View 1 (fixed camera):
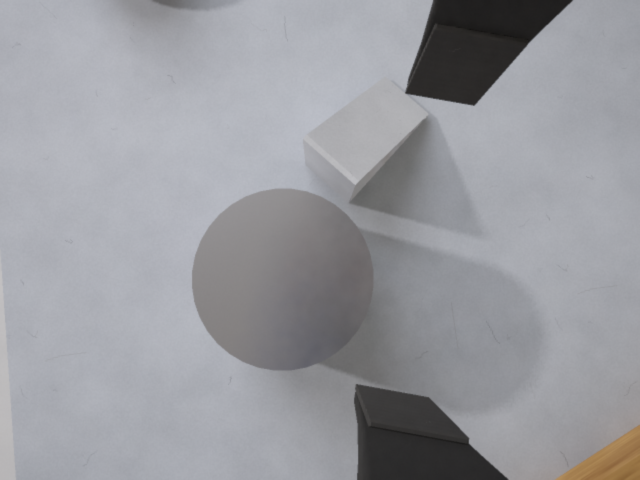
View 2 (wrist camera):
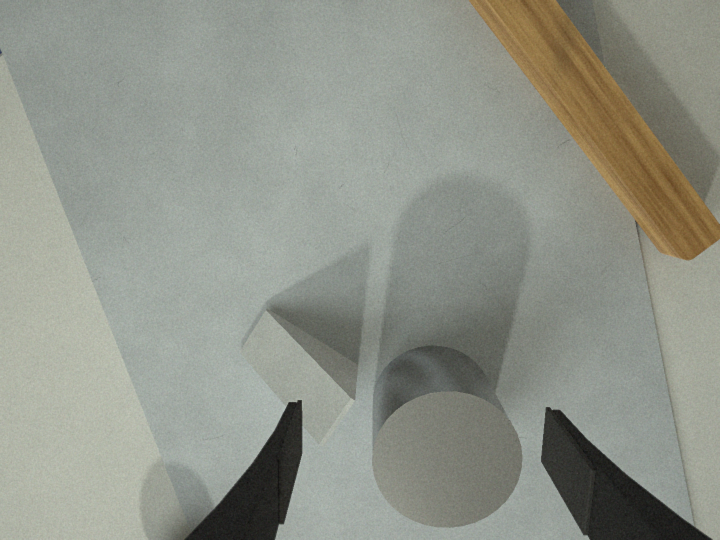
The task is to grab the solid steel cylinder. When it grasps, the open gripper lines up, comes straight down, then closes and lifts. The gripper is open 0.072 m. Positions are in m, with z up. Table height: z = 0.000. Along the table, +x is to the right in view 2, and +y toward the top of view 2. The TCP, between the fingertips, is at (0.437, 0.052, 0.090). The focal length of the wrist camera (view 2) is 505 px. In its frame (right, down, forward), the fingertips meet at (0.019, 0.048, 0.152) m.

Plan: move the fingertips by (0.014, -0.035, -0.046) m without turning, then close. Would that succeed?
Yes

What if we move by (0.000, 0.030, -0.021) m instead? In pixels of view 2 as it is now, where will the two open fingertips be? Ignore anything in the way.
(309, 313) and (527, 318)

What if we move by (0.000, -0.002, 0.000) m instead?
(302, 432) and (541, 439)
